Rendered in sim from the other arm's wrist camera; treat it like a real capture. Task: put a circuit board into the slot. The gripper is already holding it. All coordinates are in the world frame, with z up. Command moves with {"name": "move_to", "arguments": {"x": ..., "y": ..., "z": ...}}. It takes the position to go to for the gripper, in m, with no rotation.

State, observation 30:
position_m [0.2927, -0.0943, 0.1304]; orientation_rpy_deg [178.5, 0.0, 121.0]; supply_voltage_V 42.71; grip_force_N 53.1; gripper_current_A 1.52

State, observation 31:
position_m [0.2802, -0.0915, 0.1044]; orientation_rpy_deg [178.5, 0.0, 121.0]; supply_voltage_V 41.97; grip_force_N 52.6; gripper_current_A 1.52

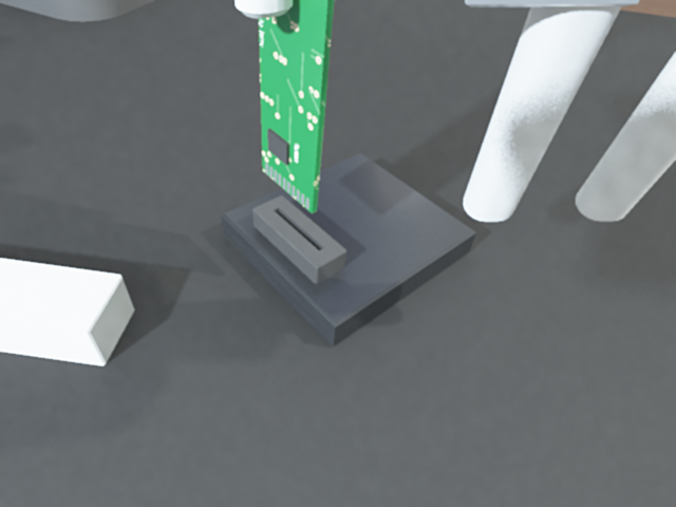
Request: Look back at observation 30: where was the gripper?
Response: [0.2927, -0.0943, 0.1304]
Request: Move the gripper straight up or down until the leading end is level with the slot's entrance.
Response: {"name": "move_to", "arguments": {"x": 0.2802, "y": -0.0915, "z": 0.0892}}
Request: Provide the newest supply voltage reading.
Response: 41.97 V
